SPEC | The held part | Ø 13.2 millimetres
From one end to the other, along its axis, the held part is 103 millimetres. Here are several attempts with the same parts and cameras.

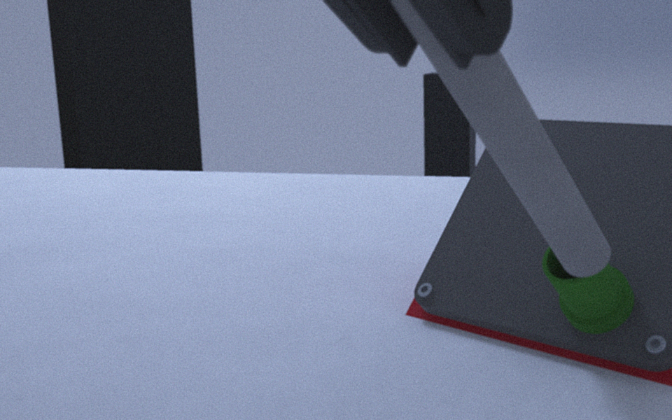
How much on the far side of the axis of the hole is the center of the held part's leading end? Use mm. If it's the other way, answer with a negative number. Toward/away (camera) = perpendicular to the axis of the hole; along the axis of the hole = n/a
-3.7
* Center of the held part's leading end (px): [586, 255]
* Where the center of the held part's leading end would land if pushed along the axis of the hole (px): [588, 260]

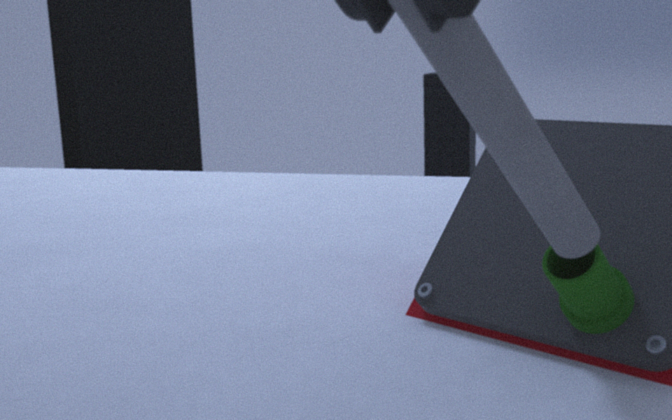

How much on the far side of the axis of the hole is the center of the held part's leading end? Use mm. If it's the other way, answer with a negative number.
+1.3
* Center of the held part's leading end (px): [576, 238]
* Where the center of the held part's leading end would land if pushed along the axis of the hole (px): [581, 247]

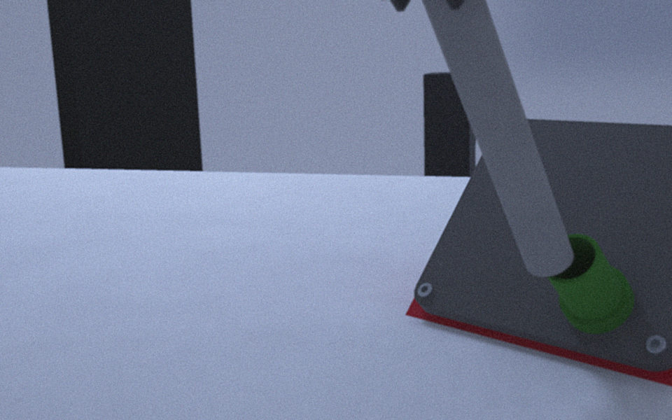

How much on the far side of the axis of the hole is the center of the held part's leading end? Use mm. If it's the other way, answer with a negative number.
+1.6
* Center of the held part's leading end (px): [549, 260]
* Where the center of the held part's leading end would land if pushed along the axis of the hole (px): [551, 263]

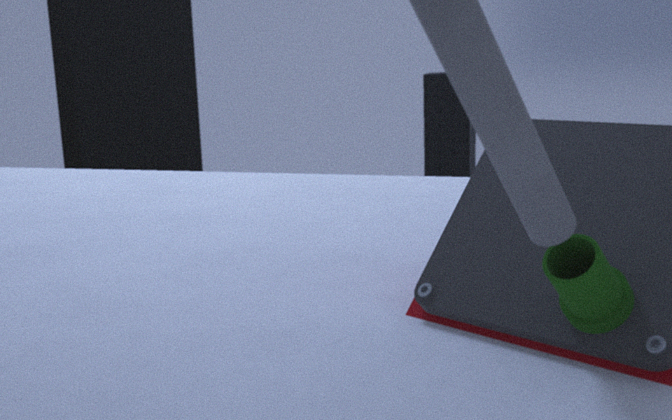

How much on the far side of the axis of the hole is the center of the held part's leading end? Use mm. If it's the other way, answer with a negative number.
+4.3
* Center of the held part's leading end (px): [552, 227]
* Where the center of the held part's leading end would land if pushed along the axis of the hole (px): [564, 247]

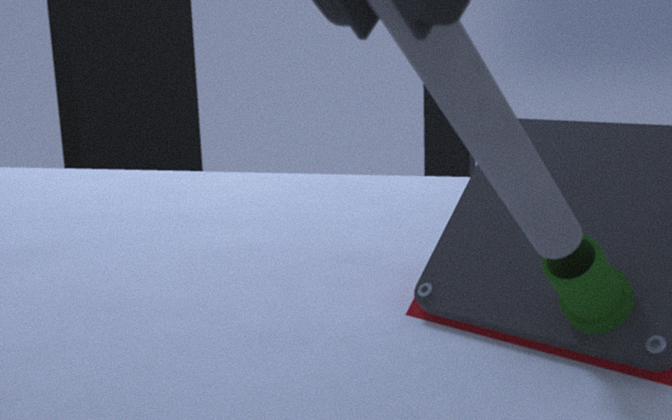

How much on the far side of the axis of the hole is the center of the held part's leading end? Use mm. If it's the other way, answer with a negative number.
0.0
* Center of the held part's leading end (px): [557, 237]
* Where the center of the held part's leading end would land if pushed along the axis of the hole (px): [570, 258]

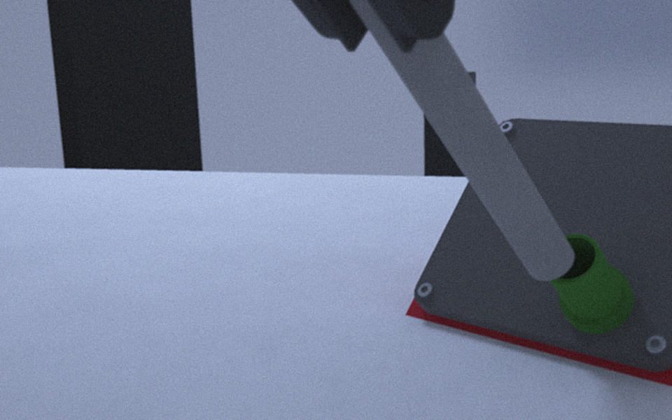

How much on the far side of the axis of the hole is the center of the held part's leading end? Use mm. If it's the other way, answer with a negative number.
-0.8
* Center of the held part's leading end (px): [550, 261]
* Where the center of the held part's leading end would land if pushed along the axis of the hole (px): [555, 269]
